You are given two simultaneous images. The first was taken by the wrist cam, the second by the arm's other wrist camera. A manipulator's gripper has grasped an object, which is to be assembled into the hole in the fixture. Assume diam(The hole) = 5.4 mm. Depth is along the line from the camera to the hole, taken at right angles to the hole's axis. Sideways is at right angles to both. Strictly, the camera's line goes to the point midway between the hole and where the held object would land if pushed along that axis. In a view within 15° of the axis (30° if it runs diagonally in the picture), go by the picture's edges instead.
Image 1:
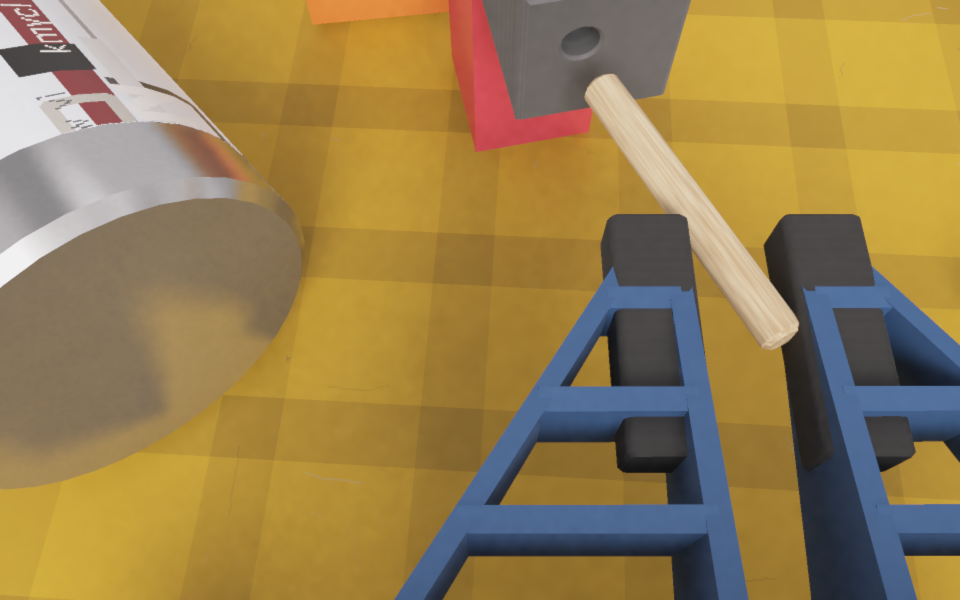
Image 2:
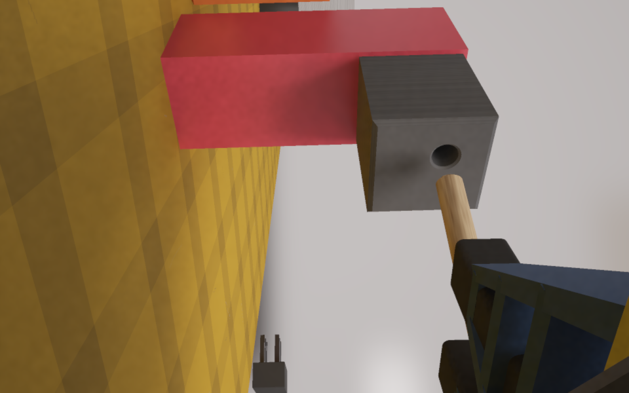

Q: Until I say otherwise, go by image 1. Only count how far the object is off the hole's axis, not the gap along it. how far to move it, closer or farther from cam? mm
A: closer, 1 mm

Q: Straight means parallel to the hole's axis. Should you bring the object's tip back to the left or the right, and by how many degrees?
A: The right, 14.1°

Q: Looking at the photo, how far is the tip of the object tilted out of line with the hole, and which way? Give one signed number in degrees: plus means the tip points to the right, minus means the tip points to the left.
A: -14.1°

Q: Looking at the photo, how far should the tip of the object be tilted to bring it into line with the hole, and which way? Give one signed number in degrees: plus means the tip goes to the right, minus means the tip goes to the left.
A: 14.1°
